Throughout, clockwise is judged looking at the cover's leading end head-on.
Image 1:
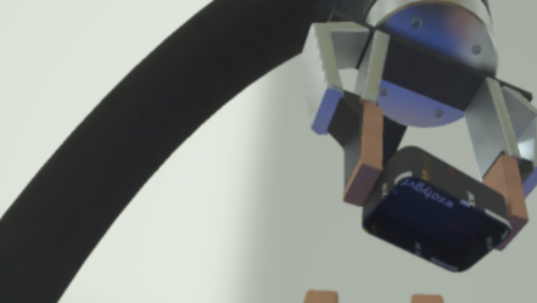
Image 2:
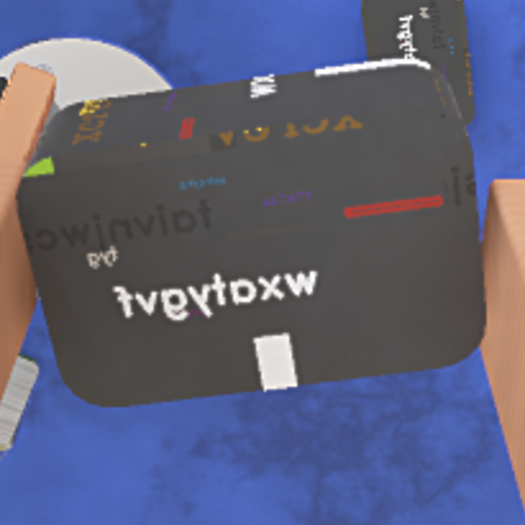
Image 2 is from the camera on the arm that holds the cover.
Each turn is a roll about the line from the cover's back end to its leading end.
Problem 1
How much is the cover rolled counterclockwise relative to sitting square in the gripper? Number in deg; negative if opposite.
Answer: -11

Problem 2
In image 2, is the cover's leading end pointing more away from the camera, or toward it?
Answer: Away

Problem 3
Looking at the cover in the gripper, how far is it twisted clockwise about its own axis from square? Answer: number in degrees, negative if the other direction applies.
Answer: 11
